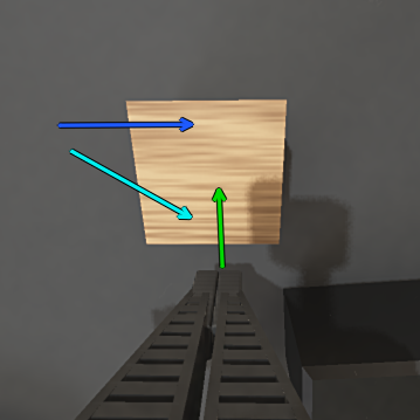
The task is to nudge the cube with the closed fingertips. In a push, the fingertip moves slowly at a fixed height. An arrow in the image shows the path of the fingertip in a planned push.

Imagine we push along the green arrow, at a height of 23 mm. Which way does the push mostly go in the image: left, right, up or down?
up

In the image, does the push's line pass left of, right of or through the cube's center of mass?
Through it

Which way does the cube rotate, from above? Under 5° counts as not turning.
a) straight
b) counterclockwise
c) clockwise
a
